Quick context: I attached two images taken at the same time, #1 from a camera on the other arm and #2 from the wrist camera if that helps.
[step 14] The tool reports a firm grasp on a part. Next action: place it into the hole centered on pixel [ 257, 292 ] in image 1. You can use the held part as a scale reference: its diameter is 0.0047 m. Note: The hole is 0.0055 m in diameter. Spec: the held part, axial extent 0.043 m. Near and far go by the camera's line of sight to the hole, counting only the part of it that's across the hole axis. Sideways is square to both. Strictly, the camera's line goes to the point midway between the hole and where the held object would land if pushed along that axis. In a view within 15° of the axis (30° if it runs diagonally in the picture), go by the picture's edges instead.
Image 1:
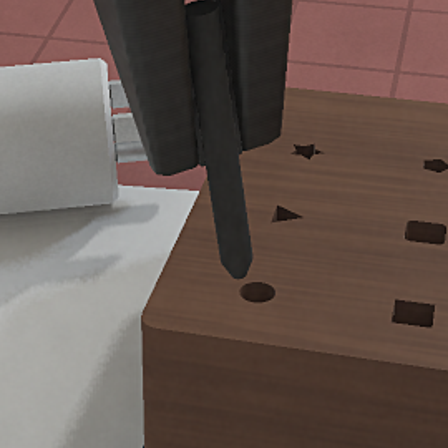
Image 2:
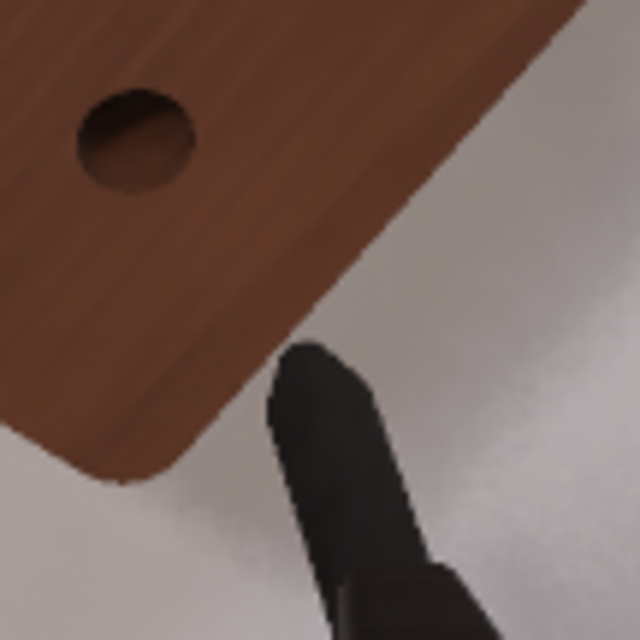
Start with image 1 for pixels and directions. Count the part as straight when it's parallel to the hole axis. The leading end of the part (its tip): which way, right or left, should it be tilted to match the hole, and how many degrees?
Left, 8°

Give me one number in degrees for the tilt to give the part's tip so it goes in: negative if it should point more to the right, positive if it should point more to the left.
+8°

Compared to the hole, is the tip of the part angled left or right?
Right.

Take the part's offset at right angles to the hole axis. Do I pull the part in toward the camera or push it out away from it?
Push it out away from the camera, 8 mm.

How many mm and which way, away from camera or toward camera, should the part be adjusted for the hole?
8 mm away from the camera.

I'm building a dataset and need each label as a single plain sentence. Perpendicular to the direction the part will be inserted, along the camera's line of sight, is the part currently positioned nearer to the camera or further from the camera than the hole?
It is positioned nearer to the camera.

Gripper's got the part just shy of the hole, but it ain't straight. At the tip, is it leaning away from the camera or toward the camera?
Away

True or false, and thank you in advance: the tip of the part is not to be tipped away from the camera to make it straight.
True

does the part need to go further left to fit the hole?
no
